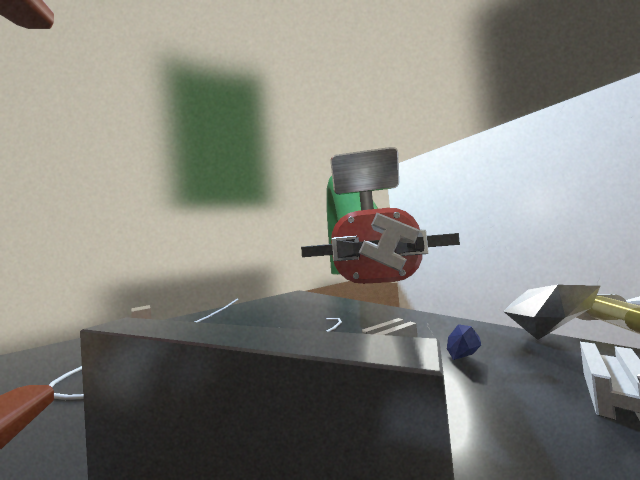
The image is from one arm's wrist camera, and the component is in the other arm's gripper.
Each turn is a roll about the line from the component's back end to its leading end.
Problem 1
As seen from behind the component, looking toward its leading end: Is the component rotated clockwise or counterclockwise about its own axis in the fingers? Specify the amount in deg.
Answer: counterclockwise, 29°
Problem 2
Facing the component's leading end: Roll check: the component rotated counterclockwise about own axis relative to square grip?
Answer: no
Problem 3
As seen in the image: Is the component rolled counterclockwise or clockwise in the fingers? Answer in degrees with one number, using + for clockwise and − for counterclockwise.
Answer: 29
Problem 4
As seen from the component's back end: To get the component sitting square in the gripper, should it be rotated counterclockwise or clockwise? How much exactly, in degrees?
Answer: clockwise, 29°
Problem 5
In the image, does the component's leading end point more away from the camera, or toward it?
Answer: toward
